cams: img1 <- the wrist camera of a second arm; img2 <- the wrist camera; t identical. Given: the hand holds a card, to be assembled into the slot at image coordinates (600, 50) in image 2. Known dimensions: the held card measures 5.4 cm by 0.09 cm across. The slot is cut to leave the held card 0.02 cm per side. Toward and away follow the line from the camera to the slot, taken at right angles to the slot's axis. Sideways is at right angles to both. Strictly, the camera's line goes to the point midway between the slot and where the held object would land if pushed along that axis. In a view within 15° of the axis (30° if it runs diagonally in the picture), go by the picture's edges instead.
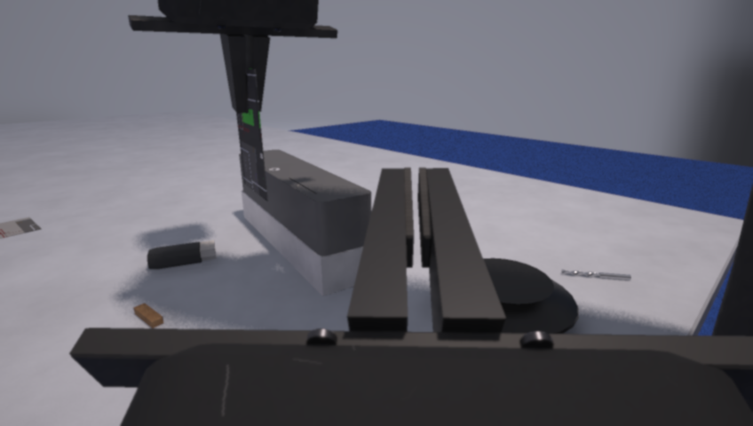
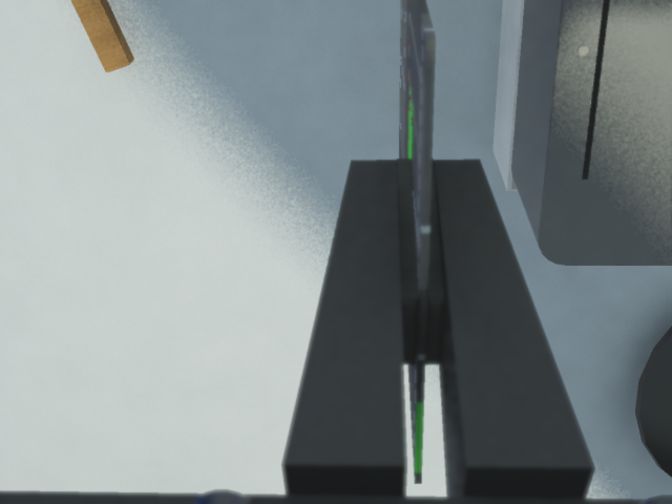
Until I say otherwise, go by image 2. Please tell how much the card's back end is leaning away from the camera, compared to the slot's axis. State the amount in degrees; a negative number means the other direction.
0

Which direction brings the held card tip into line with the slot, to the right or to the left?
right

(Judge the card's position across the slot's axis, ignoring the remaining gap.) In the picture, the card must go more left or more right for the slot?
More right
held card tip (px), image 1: (255, 191)
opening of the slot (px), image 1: (302, 185)
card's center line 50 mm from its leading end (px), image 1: (248, 123)
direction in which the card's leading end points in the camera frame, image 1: [0.00, 0.94, 0.34]
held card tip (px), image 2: (402, 72)
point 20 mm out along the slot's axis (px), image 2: (627, 78)
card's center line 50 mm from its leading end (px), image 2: (411, 166)
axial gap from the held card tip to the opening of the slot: 1.8 mm
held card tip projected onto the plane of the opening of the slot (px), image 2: (401, 69)
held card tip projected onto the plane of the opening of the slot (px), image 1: (255, 194)
